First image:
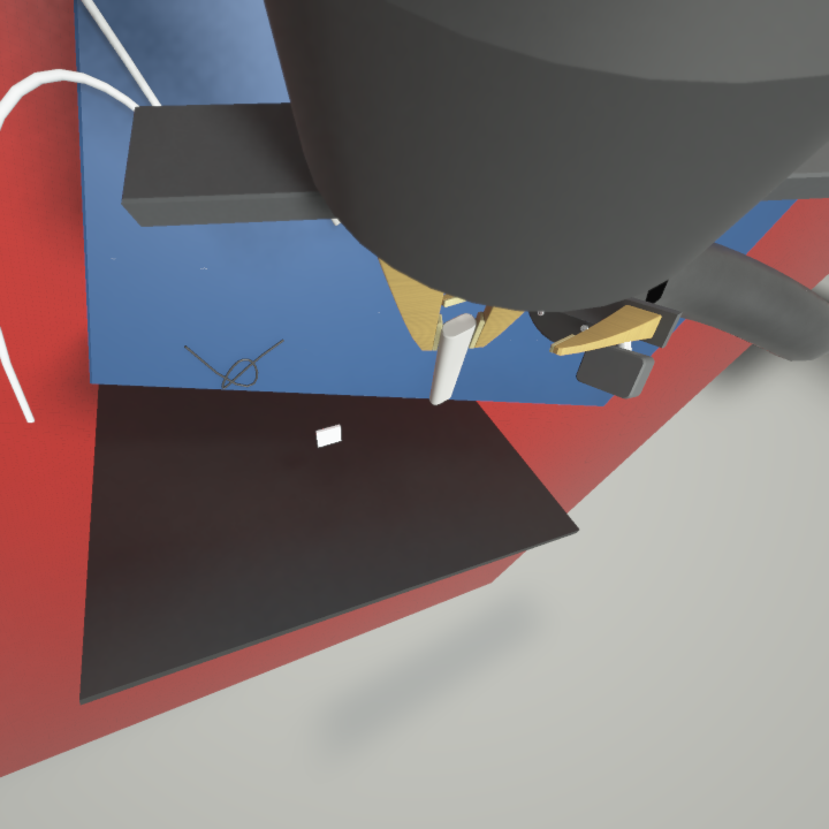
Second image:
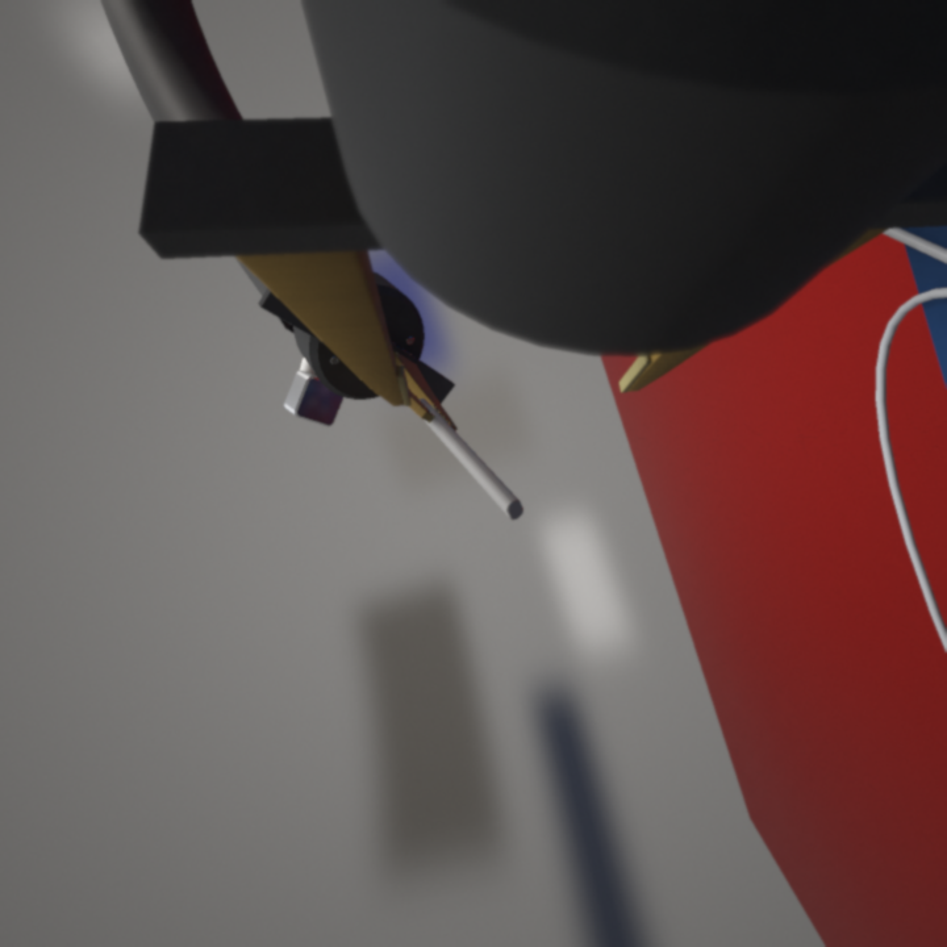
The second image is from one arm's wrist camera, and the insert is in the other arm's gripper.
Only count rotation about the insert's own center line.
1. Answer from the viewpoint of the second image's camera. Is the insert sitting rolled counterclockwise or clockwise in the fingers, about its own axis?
clockwise
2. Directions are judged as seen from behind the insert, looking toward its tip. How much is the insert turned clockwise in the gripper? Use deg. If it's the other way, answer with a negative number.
-24
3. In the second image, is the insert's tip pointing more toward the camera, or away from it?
toward
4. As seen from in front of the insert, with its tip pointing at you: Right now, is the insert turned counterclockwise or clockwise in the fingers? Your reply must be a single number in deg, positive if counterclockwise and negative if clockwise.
-24
